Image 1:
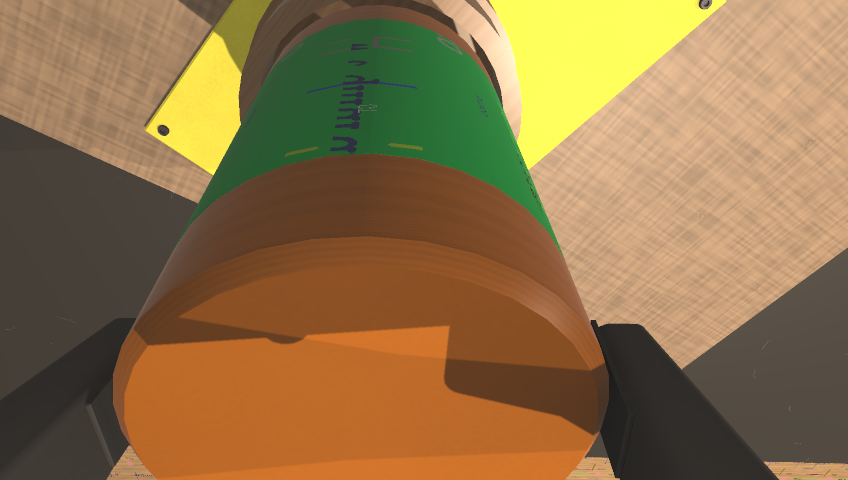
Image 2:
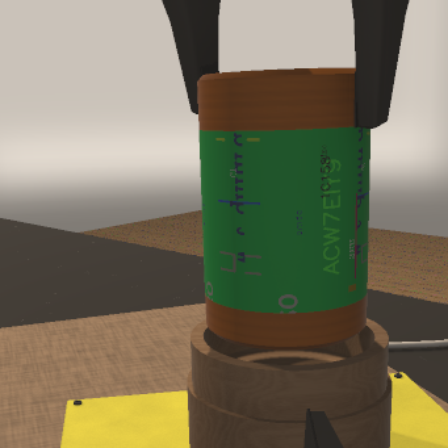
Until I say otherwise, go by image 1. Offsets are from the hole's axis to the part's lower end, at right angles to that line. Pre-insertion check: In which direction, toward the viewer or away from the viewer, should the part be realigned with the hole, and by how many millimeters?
Away from the viewer, 1.8 mm

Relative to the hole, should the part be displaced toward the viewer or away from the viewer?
Away from the viewer

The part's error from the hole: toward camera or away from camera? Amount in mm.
Toward camera, 1.8 mm.
